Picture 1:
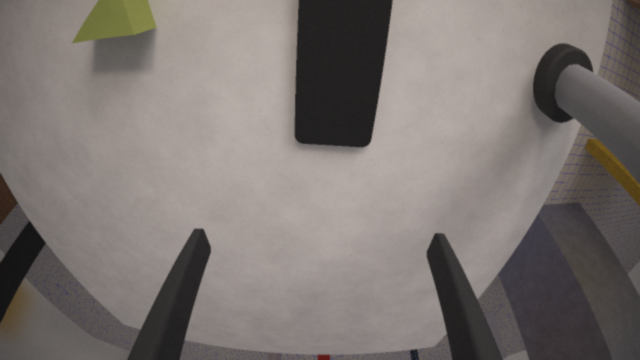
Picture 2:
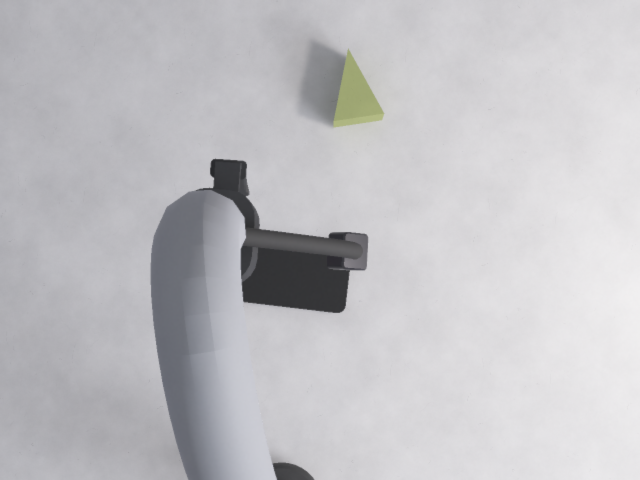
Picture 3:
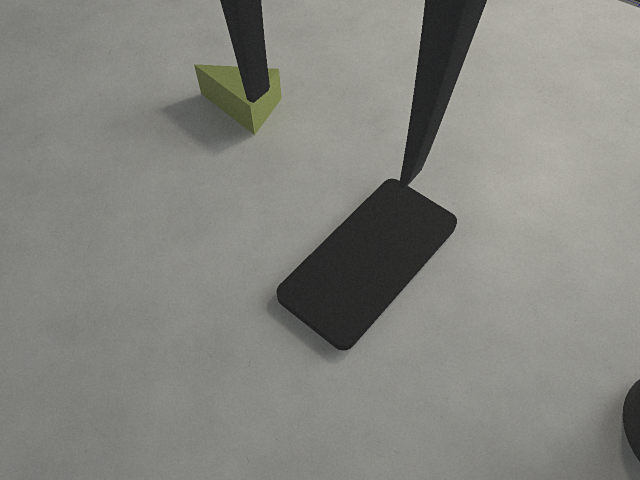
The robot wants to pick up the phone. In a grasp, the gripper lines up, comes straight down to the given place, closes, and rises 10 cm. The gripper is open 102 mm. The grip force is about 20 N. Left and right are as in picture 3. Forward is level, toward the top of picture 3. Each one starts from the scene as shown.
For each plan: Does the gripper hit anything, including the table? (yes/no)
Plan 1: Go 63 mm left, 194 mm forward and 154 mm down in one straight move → yes
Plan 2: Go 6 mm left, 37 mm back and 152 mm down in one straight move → no
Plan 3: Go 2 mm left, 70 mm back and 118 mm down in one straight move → no
